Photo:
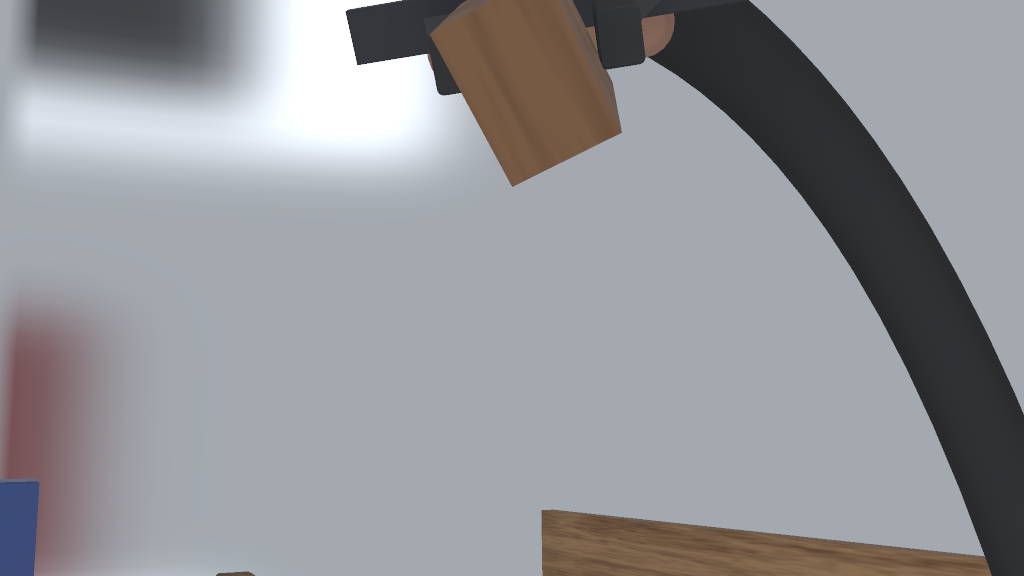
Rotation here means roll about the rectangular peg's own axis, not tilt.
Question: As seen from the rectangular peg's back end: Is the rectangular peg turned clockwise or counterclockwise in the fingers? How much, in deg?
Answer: Clockwise, 18 degrees
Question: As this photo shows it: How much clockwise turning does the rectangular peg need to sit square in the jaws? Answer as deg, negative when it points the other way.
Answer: +18
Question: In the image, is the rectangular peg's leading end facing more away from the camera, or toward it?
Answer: Toward
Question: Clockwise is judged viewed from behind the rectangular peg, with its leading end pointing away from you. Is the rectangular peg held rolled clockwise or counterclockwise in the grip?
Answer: Clockwise
